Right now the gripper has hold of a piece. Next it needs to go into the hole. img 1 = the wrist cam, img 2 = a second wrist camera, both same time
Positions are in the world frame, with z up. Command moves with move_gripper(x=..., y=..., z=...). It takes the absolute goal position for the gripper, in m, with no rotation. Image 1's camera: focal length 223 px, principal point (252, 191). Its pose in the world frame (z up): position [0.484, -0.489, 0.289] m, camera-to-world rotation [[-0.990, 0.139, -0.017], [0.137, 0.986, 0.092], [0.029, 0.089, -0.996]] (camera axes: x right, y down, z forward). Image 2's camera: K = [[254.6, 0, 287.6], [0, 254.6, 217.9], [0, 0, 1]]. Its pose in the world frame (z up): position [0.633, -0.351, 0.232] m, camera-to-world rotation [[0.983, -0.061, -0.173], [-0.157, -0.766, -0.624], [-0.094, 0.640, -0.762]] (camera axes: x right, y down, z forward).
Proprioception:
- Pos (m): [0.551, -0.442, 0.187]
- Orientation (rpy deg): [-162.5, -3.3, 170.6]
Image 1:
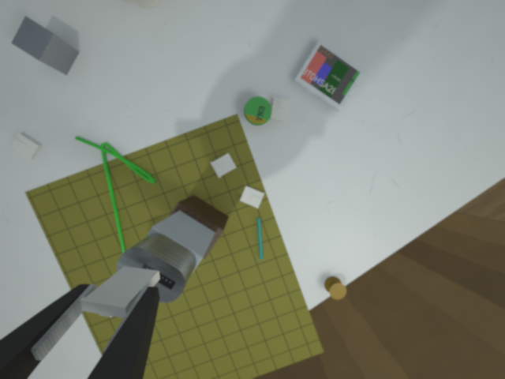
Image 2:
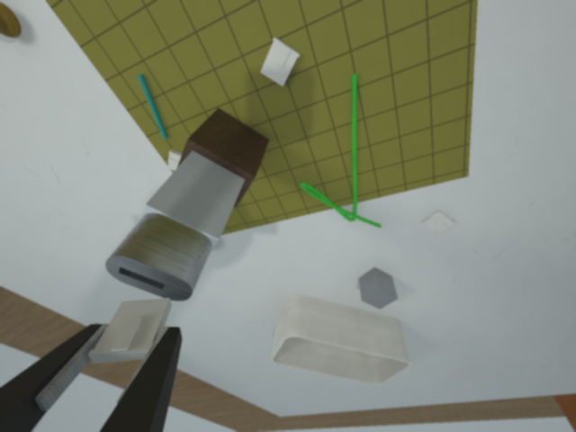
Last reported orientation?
[-162.5, -3.3, 170.6]
